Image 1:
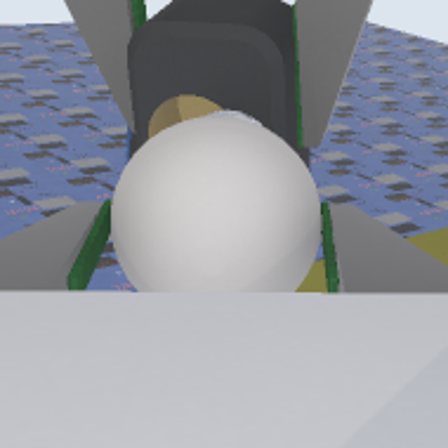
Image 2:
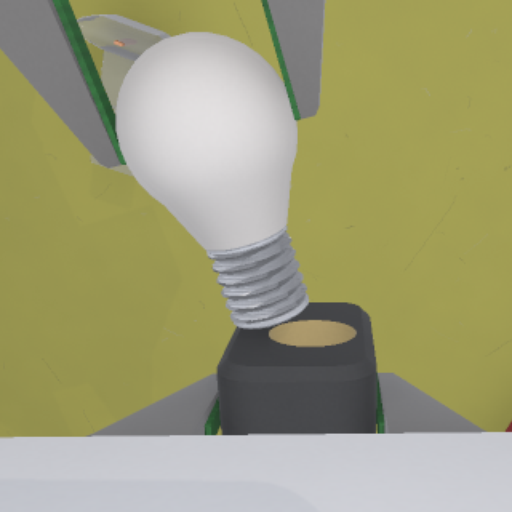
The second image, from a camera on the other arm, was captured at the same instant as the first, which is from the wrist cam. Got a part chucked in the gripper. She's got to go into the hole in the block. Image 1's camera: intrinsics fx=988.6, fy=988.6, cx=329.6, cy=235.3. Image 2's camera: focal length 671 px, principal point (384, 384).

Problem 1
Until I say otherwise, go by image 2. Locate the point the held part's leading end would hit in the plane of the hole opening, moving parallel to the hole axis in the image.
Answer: (272, 333)
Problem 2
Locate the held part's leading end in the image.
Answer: (271, 311)
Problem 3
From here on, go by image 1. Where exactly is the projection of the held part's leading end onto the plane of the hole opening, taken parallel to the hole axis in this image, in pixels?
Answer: (236, 142)
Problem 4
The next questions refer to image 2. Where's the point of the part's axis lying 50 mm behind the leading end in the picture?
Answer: (181, 49)
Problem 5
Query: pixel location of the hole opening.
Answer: (312, 332)
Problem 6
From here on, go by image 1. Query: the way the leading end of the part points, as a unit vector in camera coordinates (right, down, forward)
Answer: [-0.05, -0.36, 0.93]
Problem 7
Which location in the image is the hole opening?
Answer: (194, 140)
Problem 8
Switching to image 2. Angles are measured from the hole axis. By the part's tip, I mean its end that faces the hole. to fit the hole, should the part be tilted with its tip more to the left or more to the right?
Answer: left
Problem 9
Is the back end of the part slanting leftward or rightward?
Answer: It slants leftward.
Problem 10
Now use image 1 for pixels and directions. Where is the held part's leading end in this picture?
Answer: (228, 152)
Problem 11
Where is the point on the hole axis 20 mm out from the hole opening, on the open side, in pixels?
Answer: (157, 186)
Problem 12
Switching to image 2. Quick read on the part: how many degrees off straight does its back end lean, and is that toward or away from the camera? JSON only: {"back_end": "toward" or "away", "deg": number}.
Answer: {"back_end": "toward", "deg": 7}
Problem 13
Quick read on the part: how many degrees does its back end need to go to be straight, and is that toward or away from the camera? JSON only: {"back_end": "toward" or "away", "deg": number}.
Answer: {"back_end": "away", "deg": 7}
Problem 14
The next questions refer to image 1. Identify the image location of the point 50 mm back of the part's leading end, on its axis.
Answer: (211, 255)
